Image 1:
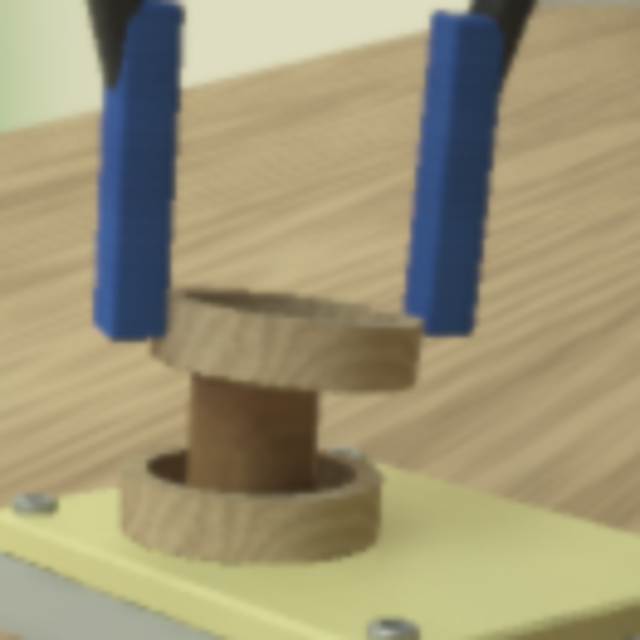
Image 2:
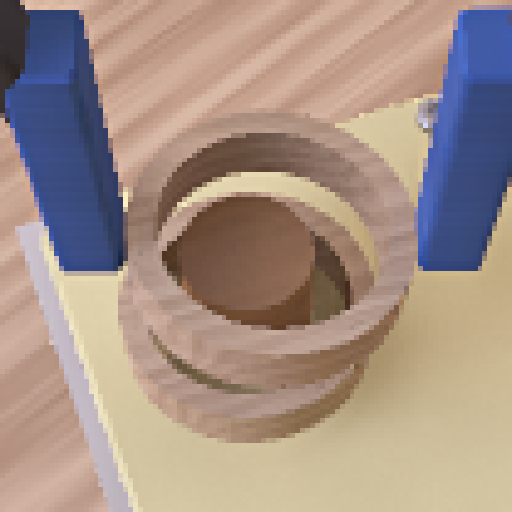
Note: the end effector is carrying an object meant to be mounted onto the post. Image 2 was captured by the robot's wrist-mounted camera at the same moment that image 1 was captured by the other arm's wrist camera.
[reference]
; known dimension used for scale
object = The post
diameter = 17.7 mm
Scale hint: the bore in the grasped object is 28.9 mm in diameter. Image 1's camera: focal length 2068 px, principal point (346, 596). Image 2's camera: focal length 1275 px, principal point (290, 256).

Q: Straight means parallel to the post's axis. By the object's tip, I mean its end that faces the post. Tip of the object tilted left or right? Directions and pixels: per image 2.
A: Left

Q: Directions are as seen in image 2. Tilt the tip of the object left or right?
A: Right

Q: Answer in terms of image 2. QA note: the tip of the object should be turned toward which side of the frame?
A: Right

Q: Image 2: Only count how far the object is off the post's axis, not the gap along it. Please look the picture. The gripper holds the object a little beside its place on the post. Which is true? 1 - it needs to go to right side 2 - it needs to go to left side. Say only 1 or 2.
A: 2

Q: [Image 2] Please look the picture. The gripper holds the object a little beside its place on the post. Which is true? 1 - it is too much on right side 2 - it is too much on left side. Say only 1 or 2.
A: 1

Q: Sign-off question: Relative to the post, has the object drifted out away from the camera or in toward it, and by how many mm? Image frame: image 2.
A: In toward the camera, 3 mm

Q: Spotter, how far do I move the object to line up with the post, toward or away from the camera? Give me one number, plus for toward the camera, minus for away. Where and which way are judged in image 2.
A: -3 mm

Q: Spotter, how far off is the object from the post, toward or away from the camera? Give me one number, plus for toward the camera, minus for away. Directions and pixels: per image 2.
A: +3 mm
